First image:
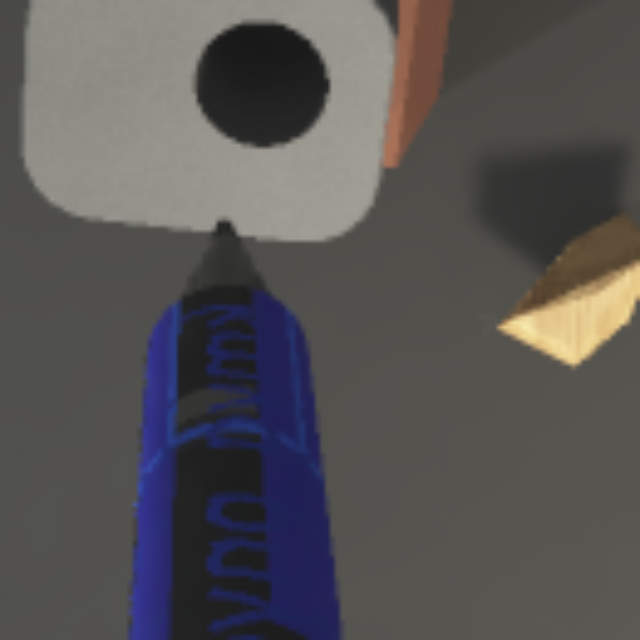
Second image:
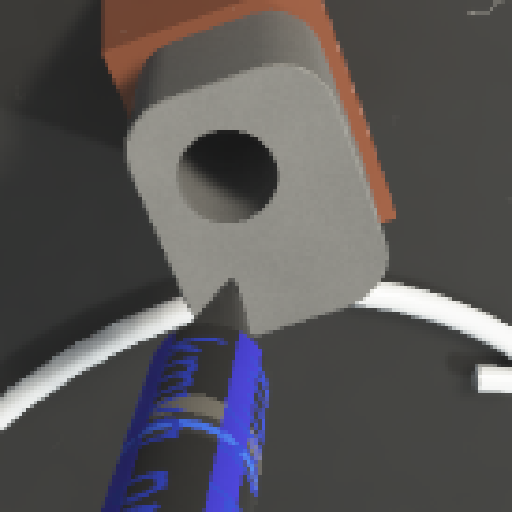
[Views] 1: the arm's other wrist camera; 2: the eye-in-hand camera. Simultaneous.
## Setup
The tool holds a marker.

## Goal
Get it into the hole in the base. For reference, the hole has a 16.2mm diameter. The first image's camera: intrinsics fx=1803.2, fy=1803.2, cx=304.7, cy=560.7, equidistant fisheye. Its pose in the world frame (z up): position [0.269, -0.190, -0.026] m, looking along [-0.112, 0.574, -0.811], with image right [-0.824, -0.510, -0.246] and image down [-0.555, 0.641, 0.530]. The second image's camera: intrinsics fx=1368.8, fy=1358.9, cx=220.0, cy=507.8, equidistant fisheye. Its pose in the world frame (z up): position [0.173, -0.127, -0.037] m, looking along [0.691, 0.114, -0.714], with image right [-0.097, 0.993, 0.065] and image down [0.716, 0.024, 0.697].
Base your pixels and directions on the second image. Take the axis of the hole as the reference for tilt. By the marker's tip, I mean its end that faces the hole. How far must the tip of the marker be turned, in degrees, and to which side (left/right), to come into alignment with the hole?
5.0 degrees, left
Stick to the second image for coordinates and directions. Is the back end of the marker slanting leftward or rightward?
It slants leftward.
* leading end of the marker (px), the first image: x=224, y=224
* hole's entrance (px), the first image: x=261, y=84
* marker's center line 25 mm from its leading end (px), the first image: x=227, y=328
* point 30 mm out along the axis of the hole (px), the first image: x=236, y=178
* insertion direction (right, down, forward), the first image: [0.07, -0.56, 0.82]
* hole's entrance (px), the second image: x=227, y=176
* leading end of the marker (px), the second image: x=232, y=283
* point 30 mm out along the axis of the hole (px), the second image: x=228, y=251
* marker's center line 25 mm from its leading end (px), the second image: x=214, y=357
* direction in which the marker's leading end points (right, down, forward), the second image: [0.09, -0.49, 0.87]
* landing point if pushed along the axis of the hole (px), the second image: x=229, y=176
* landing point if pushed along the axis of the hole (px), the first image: x=260, y=88
